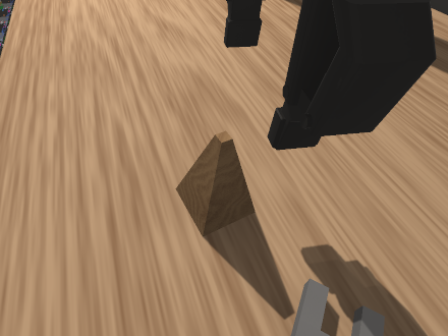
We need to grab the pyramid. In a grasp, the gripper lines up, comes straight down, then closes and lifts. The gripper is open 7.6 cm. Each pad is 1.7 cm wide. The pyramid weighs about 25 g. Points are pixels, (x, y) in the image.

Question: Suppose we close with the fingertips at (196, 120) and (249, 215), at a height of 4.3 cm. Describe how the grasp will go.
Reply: It's held firmly, and lifts cleanly.
